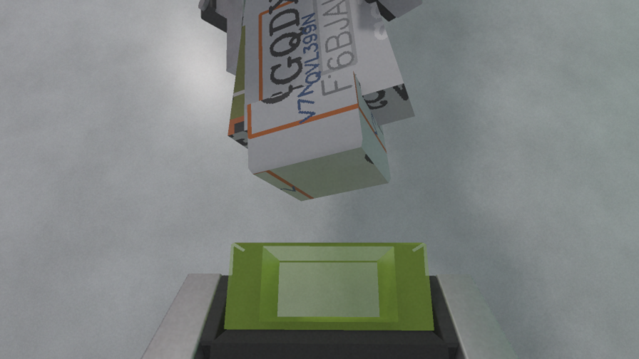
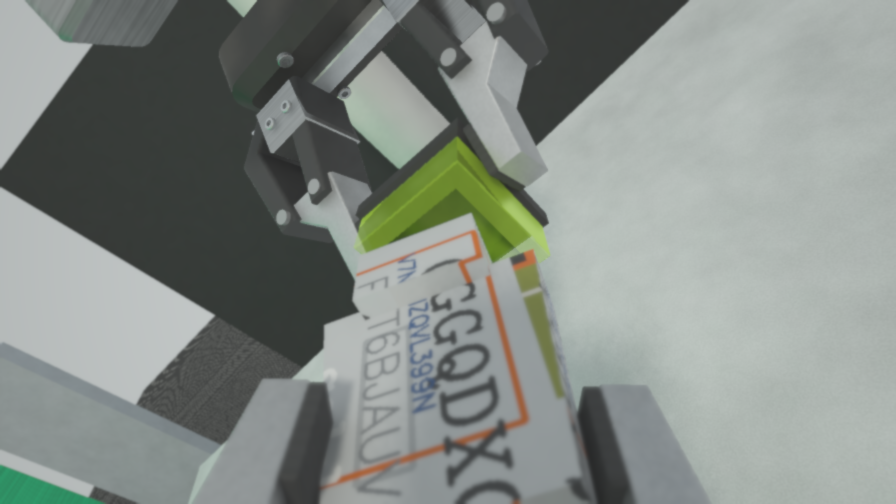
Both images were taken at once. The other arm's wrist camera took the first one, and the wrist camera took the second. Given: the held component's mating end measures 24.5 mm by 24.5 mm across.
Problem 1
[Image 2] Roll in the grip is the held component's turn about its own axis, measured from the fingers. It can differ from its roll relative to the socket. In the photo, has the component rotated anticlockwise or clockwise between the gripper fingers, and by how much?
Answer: It has rotated 22° anticlockwise between the fingers.
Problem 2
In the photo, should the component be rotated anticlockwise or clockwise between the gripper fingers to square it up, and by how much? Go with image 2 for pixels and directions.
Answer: It should be rotated 22° clockwise between the fingers.
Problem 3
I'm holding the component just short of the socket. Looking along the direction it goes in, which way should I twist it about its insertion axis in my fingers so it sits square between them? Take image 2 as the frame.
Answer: Clockwise
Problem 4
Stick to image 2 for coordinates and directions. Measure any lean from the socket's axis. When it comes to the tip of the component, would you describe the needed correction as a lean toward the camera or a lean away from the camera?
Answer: Toward
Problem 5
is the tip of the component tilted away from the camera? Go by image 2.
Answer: yes
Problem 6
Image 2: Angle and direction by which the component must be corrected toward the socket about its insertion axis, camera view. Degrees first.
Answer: 21° counterclockwise
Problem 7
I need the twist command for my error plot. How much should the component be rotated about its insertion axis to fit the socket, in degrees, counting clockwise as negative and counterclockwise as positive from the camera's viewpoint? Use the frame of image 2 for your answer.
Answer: 21°
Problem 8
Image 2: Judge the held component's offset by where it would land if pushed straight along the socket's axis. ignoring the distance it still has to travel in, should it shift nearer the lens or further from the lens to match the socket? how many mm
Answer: further from the lens, 4.1 mm
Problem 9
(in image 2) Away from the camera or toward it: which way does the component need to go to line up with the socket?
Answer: away
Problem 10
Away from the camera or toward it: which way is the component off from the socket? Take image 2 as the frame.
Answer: toward
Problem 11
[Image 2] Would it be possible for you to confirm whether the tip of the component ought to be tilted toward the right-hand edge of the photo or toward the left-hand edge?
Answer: It ought to be tilted toward the right-hand edge.
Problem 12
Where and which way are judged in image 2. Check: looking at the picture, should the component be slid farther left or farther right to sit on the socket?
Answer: Farther right
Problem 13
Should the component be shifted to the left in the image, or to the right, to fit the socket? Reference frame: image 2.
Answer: It should be shifted to the right.
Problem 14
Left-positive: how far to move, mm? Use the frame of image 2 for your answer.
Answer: -3.4 mm
